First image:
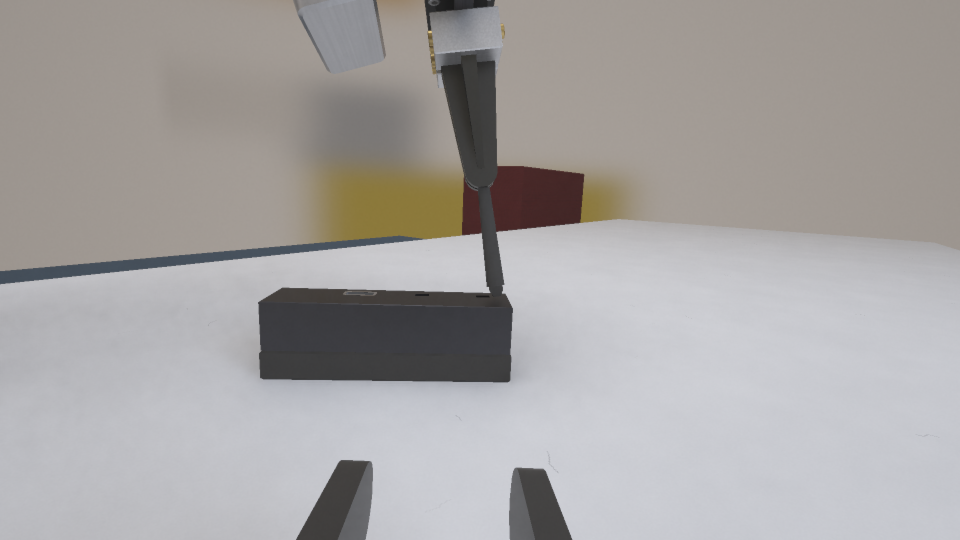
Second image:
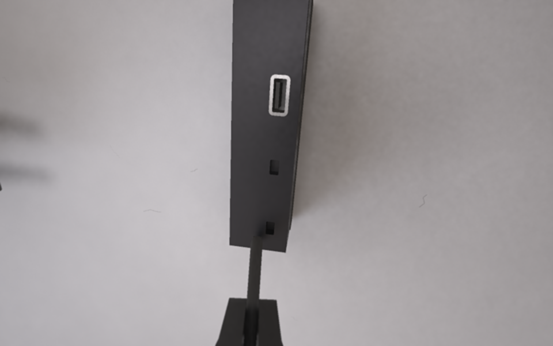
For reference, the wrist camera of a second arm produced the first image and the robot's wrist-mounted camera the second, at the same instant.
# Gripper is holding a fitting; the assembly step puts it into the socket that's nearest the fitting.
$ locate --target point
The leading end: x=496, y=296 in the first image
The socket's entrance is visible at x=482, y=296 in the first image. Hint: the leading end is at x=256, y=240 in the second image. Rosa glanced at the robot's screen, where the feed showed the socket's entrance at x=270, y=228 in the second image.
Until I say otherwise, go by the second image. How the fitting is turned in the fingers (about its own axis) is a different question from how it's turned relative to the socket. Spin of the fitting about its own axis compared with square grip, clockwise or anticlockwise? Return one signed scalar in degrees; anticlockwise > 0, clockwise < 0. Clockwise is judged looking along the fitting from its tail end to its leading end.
0
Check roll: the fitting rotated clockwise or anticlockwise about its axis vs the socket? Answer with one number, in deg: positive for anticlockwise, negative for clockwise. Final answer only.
0
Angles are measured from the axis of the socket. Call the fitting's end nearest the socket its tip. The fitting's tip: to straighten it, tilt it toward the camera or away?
Toward, by 11°.
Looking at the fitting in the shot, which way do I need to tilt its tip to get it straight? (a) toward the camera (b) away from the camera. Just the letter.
a
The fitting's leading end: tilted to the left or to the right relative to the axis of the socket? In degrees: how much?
left, 7 degrees
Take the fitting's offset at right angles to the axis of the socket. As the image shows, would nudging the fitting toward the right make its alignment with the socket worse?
No
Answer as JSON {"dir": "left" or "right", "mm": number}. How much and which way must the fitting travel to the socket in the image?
{"dir": "right", "mm": 3.9}
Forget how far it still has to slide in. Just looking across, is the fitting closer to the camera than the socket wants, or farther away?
farther away
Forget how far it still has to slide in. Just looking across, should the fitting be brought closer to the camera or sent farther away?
closer
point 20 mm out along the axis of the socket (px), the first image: x=484, y=254
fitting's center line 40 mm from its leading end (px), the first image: x=486, y=209
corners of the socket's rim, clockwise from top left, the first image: x=475, y=295, x=489, y=295, x=489, y=297, x=476, y=297
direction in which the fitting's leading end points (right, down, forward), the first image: [0.12, 0.99, 0.04]
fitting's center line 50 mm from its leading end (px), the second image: x=252, y=313
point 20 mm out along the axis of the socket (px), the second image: x=262, y=254
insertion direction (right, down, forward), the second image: [0.13, -0.32, 0.94]
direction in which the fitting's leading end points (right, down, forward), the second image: [-0.04, -0.19, 0.98]
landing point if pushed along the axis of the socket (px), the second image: x=257, y=238
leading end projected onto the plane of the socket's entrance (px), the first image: x=496, y=299
